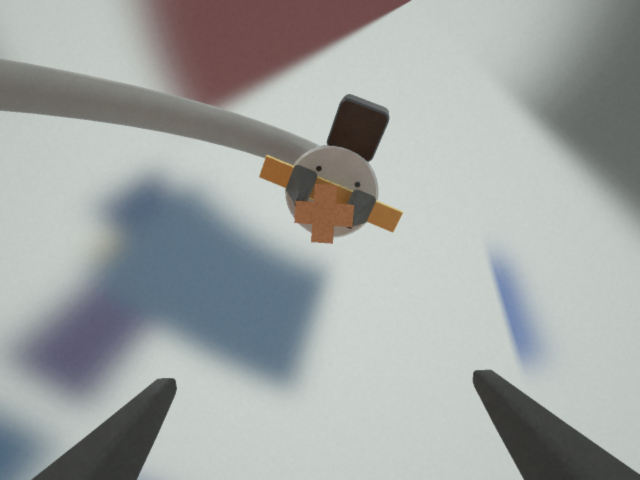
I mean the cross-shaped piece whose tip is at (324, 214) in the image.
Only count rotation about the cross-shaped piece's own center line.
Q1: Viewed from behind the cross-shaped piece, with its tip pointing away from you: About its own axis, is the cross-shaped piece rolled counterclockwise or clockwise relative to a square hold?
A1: clockwise

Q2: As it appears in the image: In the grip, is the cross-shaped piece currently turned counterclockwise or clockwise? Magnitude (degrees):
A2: counterclockwise, 18.3°

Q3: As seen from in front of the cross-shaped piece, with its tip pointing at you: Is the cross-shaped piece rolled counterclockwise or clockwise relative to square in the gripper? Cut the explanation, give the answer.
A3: counterclockwise

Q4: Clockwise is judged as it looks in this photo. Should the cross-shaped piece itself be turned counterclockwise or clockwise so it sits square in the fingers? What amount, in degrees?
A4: clockwise, 18.3°
